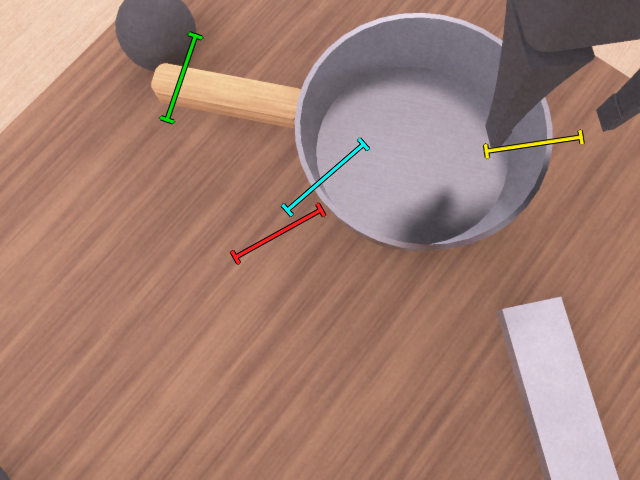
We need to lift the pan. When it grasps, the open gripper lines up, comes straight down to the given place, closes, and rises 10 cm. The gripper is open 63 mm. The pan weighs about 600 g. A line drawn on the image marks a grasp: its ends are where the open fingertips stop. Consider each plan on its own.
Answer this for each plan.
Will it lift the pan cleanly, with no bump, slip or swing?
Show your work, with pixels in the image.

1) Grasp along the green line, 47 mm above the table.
Open fingertips: (167, 119) and (195, 35)
Way in: clear.
Between the pads: nothing. They close 3 mm short of it.
Answer: No

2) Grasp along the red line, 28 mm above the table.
Open fingertips: (235, 257) and (320, 209)
Way in: a finger hits the pan at (315, 190).
Answer: No
